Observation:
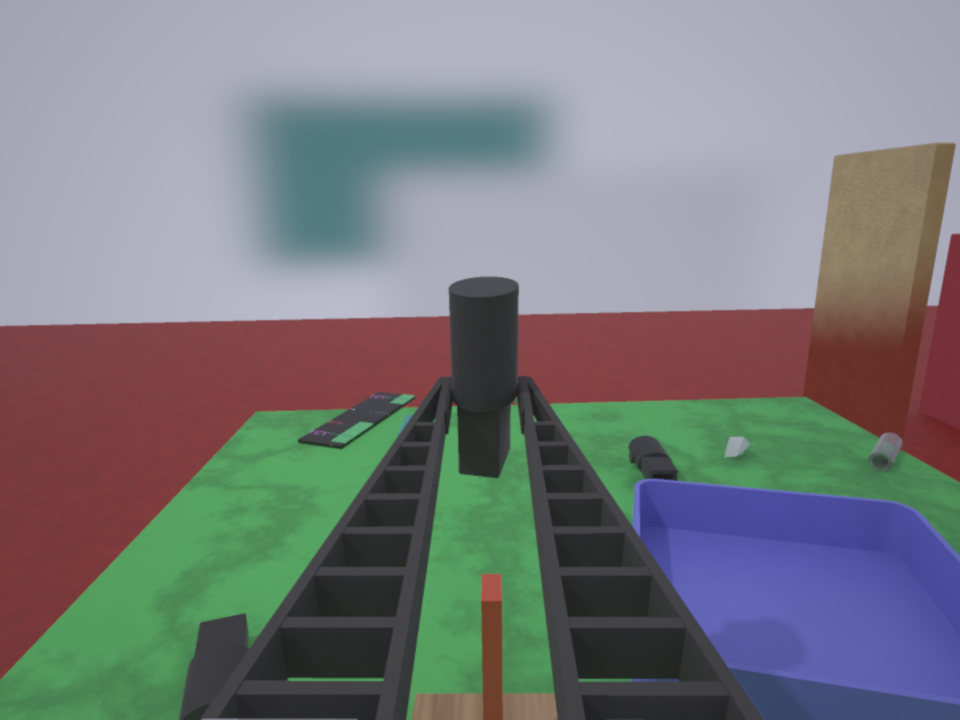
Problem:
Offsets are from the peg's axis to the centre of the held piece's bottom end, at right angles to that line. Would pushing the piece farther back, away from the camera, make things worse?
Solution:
Yes
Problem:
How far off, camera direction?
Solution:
5.4 mm too far from the camera.
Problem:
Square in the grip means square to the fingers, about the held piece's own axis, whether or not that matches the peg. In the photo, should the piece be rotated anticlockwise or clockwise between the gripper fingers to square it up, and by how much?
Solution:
It should be rotated 12° anticlockwise between the fingers.
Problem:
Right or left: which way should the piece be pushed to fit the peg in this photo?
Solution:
It should be pushed to the right.
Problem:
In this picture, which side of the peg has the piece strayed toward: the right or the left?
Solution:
It has strayed toward the left.
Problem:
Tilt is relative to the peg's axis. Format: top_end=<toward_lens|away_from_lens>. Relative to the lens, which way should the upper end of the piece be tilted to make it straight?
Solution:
top_end=away_from_lens
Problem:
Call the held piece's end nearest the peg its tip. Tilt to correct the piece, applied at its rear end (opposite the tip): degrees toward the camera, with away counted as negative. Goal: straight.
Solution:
-5°
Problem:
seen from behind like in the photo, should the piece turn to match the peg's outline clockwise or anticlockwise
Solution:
anticlockwise
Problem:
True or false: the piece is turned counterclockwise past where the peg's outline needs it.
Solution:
False
